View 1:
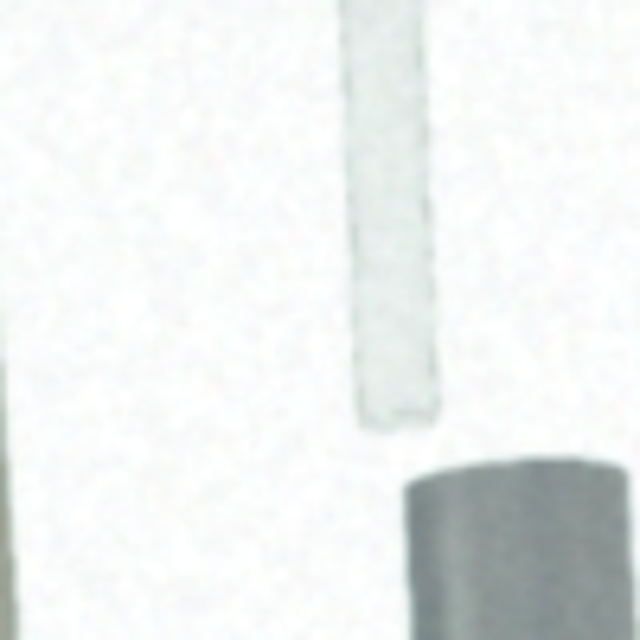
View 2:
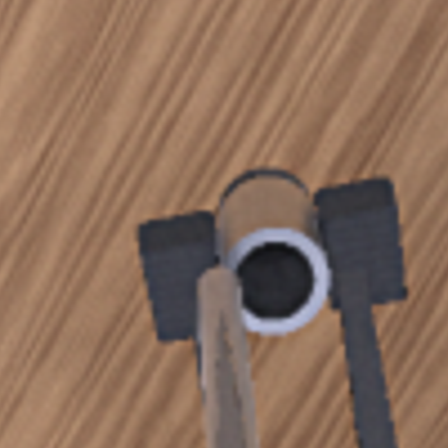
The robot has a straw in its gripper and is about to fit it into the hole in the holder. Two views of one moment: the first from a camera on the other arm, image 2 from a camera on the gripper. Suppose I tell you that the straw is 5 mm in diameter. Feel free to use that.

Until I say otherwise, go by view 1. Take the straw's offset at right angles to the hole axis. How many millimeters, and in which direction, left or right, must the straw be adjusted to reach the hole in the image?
6 mm, right

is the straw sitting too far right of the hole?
no

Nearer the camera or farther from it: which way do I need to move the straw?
Nearer the camera.

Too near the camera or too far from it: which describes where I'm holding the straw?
Too far from it.

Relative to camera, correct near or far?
Near
